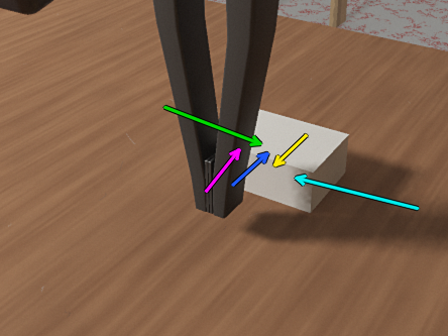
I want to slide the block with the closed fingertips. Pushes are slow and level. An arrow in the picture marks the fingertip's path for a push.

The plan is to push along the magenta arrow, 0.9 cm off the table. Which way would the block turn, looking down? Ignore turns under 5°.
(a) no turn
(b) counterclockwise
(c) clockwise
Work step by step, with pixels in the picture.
The push goes from (206, 191) to (238, 150).
In the picture, it goes mostly up.
The center of mass is at (274, 155).
The push's line passes left of the center of mass.
Pushing up, left of the center of mass, turns it clockwise.
Answer: c
